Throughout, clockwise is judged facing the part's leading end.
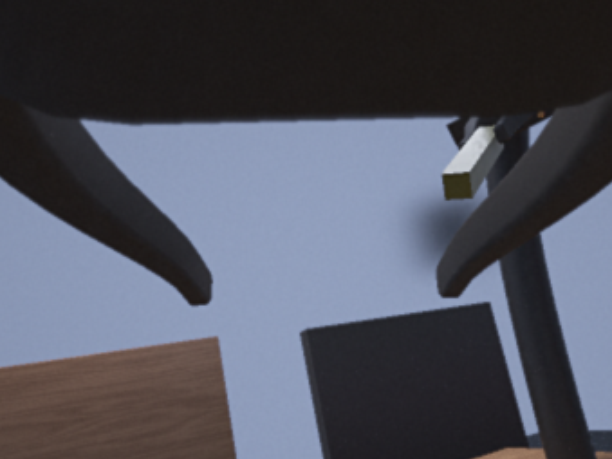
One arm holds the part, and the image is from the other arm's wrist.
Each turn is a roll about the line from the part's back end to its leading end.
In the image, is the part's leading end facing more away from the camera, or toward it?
Toward
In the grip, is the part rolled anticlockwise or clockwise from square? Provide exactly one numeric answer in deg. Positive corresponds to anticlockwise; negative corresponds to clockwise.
-20
